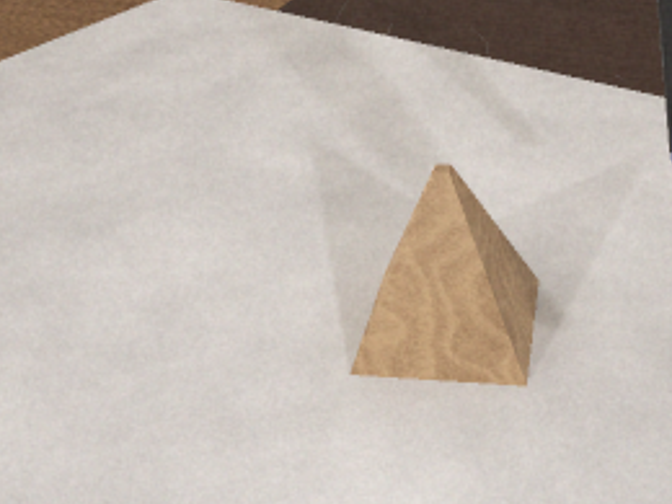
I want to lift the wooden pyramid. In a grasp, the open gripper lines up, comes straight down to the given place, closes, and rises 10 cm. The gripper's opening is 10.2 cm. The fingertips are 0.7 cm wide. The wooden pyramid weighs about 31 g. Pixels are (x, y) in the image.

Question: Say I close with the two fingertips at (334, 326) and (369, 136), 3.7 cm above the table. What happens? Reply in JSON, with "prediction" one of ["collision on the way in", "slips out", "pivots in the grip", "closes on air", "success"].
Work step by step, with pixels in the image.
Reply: Way in: clear.
Between the pads: nothing. They close 1.2 cm to the side of it.
Answer: {"prediction": "closes on air"}
